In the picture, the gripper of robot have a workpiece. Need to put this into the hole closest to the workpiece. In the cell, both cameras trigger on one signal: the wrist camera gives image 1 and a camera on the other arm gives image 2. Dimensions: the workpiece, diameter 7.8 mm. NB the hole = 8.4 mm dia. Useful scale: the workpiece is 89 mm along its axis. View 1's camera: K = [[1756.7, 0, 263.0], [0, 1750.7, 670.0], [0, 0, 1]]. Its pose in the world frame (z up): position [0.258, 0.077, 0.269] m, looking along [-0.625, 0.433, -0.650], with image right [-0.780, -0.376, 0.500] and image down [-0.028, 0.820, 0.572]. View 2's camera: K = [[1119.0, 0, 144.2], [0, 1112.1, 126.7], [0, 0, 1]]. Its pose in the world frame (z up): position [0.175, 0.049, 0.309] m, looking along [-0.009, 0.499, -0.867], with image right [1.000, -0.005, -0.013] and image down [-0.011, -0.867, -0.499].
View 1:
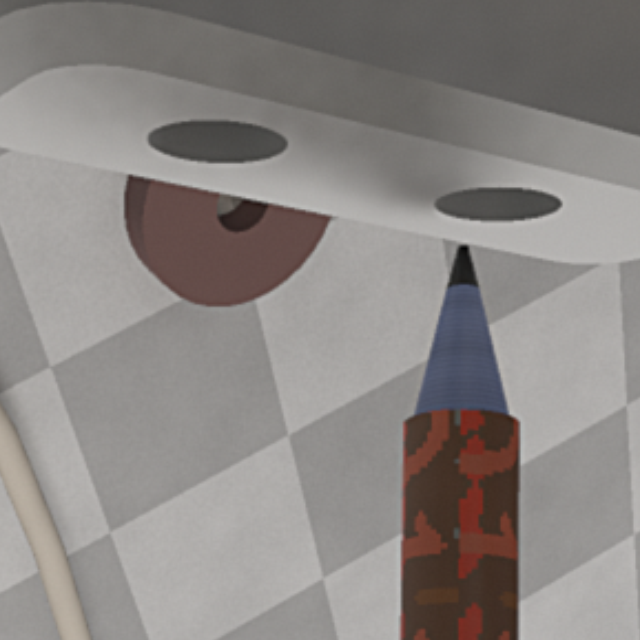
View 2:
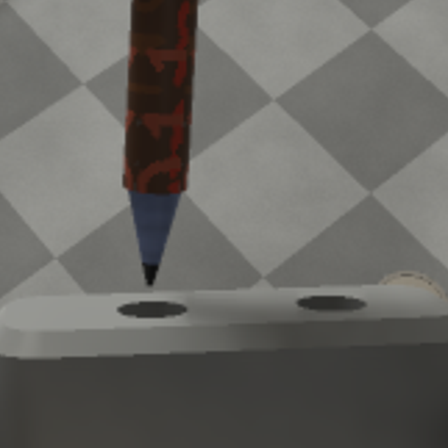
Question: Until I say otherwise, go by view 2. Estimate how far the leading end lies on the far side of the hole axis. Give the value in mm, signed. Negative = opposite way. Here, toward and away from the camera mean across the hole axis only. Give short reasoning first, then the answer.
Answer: View 2: leading end at (149, 285), hole at (152, 309)
View 1: leading end at (463, 246), hole at (498, 205)
Let g be the gap along the axis, d the offset away from view 2's camera, and s the offset to the right in view 2
s ≈ -0.3 mm
In view 2 it looks 2.9 mm out along the axis: 0.97 g + 0.23 d = 2.9
In view 1 it looks -2.2 mm across the axis (right is positive): -0.71 d - 0.7 s = -2.2
Solving: g = 2.2 mm, d = 3.4 mm
Answer: 3.4

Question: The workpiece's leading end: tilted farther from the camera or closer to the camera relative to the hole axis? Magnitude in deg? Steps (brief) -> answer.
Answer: If it were straight, the workpiece would be seen about 78° from end-on
It's seen about 73° from end-on
Its tail end leans 78 - 73 = 5° closer to the camera, so its leading end points farther from the camera
Answer: farther, 5°

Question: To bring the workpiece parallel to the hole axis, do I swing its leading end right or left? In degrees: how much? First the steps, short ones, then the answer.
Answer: Leading end at (149, 285)
30 mm back along its center line: (162, 39)
If it were straight, that would be at (146, 38)
The difference has a component of 15.7 px right
At about 8.49 px/mm, that's 15.7 / 8.49 = 1.8 mm
Its tail end leans asin(1.8 / 30) = 3° that way, so its leading end points left
Answer: right, 3°

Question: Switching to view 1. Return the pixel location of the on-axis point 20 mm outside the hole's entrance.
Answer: (489, 507)

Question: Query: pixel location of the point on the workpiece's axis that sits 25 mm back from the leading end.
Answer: (459, 612)

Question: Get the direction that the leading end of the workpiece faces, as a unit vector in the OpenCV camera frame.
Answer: [0.02, -0.99, 0.11]

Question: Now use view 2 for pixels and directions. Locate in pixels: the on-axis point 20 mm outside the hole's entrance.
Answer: (150, 141)

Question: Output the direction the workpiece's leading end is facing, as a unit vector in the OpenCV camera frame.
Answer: [-0.05, 0.99, 0.16]

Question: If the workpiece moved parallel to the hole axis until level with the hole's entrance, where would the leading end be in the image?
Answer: (150, 302)

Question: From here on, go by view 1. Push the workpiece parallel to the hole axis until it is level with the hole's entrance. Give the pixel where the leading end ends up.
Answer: (464, 215)
